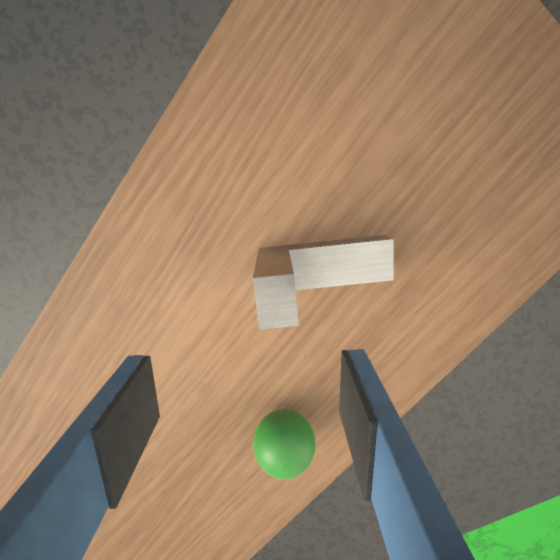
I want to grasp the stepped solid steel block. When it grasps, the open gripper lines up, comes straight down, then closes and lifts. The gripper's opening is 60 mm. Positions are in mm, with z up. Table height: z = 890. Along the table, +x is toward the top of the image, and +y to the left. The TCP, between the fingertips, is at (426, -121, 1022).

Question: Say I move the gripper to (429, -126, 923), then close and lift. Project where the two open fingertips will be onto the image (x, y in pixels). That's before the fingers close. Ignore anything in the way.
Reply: (219, 282) and (316, 279)

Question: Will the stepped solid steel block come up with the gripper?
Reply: Yes
